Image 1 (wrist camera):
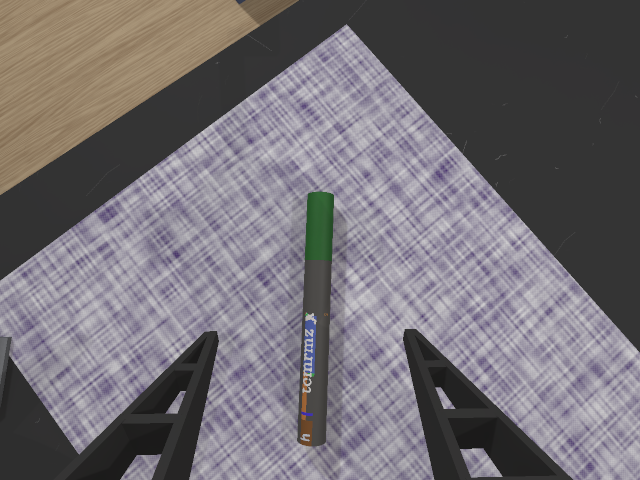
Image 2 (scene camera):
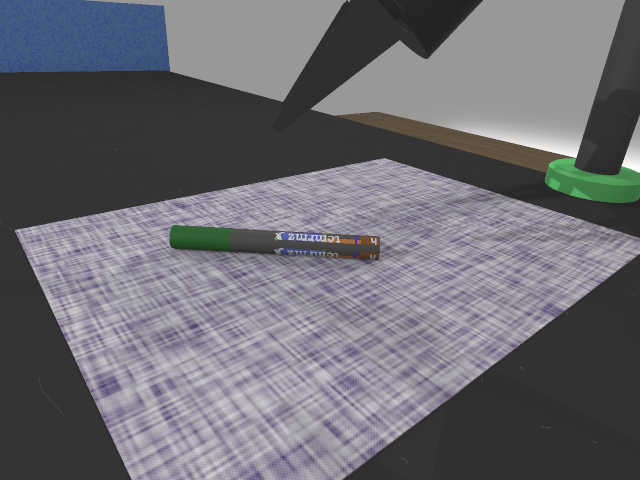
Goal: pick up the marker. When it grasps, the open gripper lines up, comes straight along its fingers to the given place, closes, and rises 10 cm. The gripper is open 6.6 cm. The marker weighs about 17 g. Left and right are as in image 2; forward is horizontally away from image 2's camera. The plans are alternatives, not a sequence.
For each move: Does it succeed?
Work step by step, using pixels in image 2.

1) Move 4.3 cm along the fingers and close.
Open fingertips: (243, 155) and (226, 186)
Their height above the table: 5.9 cm
Way in: clear.
Between the pads: nothing. They close 5.4 cm short of it.
Answer: No.

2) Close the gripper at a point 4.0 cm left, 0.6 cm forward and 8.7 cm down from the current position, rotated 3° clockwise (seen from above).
Open fingertips: (209, 265) and (233, 223)
Their height above the table: 0.5 cm
Way in: clear.
The fingers overlap it by 1.6 cm from their tips.
Width at the pads: 1.5 cm
Once gripped, the pads press on it head-on.
Weight: about 17 g
Center of mass: (275, 242)
The pads can hold that.
Answer: Yes.

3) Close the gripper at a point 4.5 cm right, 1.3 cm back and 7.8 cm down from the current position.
Open fingertips: (345, 226) and (352, 272)
Their height above the table: 1.5 cm
Way in: clear.
The fingers overlap it by 0.4 cm from their tips.
They meet a corner or a slope.
That's too steep for friction to hold.
Answer: No.

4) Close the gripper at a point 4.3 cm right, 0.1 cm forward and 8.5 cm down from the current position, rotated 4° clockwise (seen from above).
Open fingertips: (342, 271) and (343, 228)
Their height above the table: 0.7 cm
Way in: clear.
The fingers overlap it by 1.4 cm from their tips.
Width at the pads: 1.5 cm
Once gripped, the pads press on it head-on.
Weight: about 17 g
Center of mass: (275, 242)
The pads can hold that.
Answer: Yes.

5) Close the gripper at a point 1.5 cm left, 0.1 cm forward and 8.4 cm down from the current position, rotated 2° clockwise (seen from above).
Open fingertips: (249, 266) and (264, 223)
Their height above the table: 0.8 cm
Way in: clear.
The fingers overlap it by 1.2 cm from their tips.
Width at the pads: 1.5 cm
Once gripped, the pads press on it head-on.
Weight: about 17 g
Center of mass: (275, 242)
The pads can hold that.
Answer: Yes.

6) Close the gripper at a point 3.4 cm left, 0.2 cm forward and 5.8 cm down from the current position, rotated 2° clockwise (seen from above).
Open fingertips: (215, 224) and (237, 188)
Their height above the table: 3.5 cm
Way in: clear.
Between the pads: nothing. They close 2.2 cm short of it.
Answer: No.
